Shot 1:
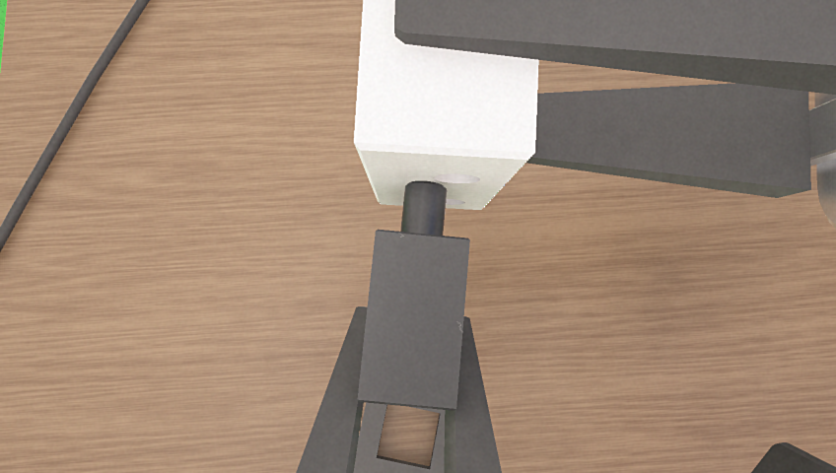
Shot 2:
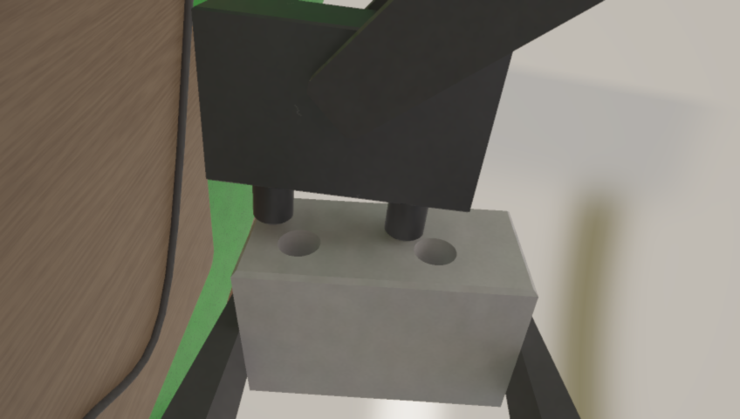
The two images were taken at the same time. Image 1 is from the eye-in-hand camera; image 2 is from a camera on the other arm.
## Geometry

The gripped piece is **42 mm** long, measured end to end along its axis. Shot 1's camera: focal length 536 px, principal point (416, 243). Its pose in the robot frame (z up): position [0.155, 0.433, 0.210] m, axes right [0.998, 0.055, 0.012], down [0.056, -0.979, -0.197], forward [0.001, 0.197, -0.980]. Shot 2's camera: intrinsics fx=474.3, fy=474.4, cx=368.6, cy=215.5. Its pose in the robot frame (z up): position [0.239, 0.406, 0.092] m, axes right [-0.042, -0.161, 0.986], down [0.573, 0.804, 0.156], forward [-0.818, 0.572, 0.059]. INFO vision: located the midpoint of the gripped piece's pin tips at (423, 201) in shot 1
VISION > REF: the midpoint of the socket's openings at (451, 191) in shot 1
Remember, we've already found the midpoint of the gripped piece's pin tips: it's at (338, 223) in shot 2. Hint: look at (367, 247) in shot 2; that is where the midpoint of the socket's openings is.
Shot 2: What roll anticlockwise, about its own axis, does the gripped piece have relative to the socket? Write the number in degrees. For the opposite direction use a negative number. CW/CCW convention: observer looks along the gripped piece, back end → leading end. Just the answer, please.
-1
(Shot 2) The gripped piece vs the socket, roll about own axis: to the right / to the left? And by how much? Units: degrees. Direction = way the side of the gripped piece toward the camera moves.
1° left
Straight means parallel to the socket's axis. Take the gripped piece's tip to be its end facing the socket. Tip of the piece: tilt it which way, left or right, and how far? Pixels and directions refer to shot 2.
4° to the right
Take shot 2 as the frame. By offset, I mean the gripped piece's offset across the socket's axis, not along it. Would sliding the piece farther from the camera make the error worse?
Yes
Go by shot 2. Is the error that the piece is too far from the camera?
Yes
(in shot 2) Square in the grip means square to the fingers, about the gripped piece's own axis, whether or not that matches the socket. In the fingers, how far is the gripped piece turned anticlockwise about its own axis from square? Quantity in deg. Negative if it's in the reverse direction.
0
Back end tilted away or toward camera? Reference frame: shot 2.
away
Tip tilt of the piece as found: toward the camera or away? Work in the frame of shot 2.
As found, the tip is tilted 2° toward the camera.
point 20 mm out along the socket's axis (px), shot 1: (446, 283)
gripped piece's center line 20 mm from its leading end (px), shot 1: (415, 288)
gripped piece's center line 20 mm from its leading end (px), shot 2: (346, 137)
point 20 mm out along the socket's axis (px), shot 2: (371, 161)
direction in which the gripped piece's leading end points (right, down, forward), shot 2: [-0.11, 0.83, 0.54]
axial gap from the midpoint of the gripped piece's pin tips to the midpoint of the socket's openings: 1 mm
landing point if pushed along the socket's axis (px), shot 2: (338, 228)
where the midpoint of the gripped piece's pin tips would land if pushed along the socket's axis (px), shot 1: (423, 195)
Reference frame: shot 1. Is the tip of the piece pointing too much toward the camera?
No
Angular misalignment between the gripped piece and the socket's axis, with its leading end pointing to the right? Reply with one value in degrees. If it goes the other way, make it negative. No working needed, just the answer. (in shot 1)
2
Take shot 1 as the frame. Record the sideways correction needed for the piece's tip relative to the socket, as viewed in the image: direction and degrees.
Left, 2°
